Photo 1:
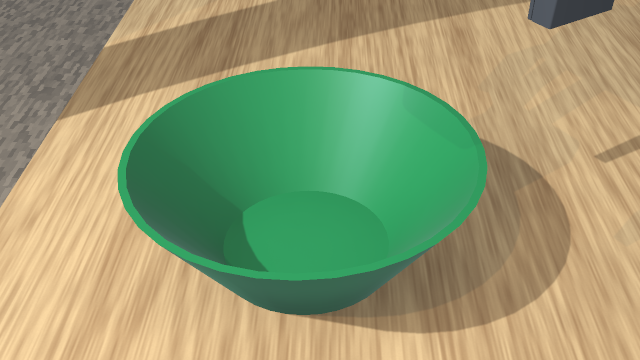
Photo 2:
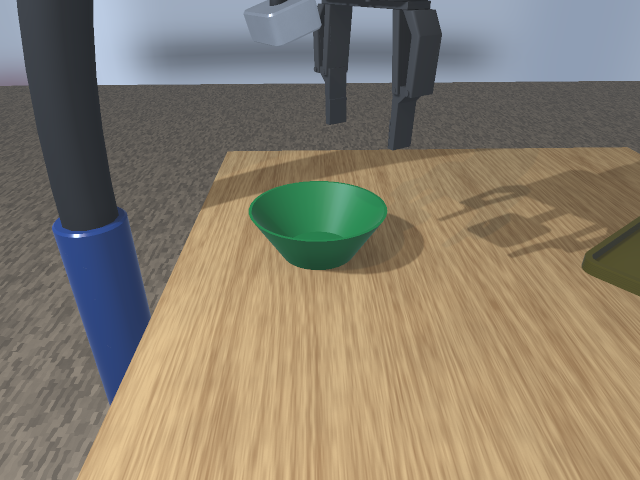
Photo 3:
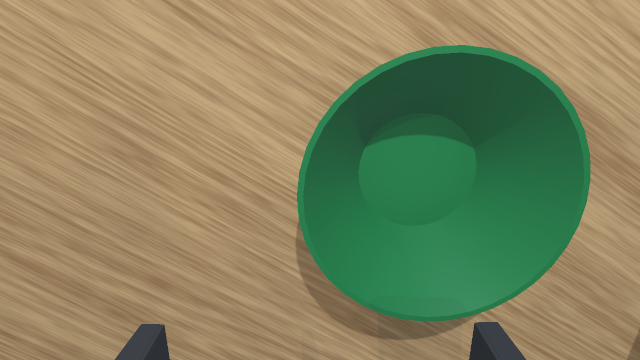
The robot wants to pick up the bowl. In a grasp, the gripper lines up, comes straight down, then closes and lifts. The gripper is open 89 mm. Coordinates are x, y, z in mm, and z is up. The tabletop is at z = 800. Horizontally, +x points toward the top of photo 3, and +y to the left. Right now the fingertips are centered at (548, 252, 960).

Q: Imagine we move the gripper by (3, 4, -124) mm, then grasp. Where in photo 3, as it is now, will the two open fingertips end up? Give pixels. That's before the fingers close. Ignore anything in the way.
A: (239, 198) and (385, 197)

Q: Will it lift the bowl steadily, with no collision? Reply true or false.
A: false

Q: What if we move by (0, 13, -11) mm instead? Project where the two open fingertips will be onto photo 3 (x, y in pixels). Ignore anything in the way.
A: (142, 329) and (417, 327)
